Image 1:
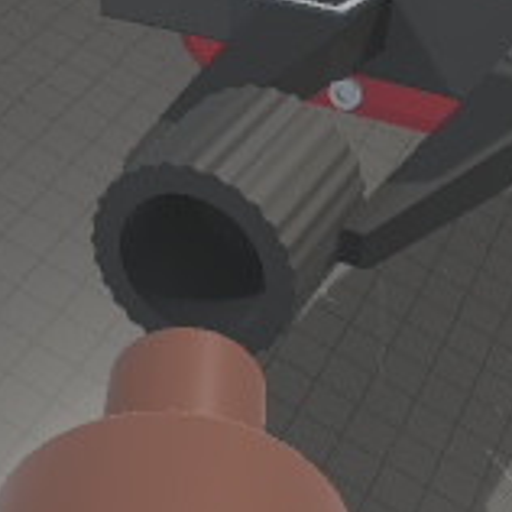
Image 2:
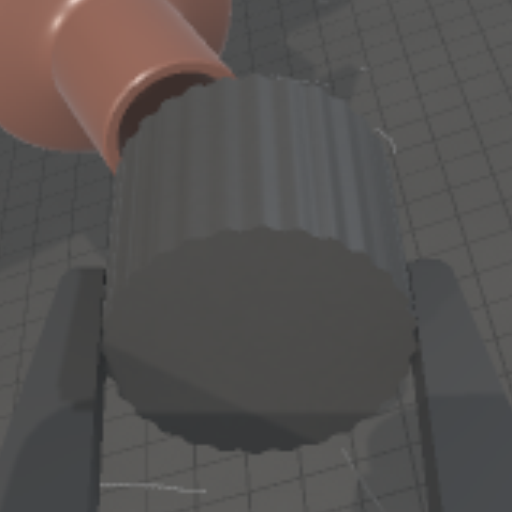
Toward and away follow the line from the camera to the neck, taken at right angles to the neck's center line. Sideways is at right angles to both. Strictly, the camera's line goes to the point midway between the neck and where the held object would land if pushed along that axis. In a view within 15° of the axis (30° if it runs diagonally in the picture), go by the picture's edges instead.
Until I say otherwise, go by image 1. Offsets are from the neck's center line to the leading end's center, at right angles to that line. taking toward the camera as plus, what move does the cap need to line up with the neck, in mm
-2.5 mm
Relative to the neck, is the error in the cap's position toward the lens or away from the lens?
Toward the lens
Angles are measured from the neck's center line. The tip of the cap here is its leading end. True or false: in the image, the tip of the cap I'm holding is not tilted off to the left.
False
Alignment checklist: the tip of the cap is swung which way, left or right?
left
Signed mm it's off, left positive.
0.7 mm
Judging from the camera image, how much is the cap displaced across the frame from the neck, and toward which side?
0.7 mm toward the left
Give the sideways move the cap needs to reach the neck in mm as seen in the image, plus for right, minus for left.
+0.7 mm
